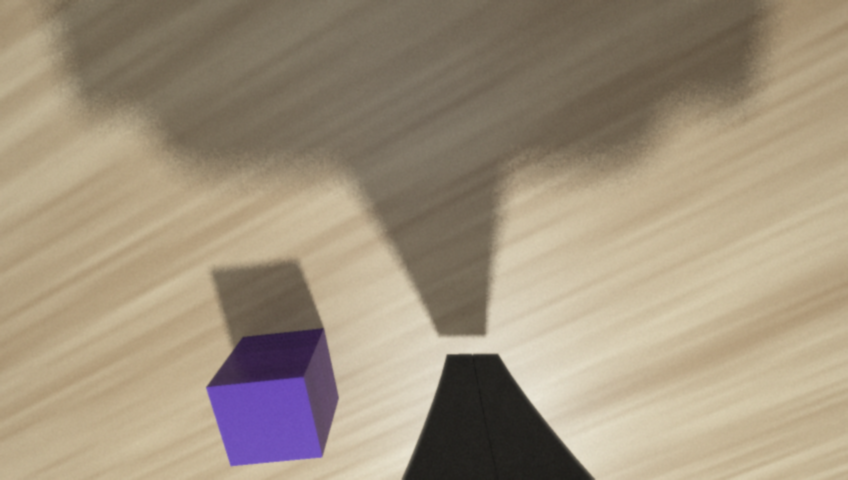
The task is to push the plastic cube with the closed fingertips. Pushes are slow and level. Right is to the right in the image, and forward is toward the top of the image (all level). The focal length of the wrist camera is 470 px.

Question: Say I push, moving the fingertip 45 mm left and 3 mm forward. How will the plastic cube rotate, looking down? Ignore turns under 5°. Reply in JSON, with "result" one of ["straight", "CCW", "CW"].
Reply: {"result": "CCW"}
